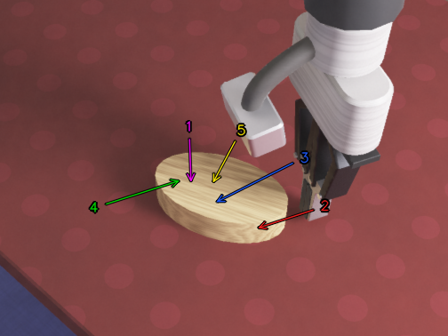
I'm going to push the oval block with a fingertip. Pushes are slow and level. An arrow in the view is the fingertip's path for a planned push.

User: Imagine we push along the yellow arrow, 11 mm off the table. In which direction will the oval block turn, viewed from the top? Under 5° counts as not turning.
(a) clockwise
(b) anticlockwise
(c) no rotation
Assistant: b
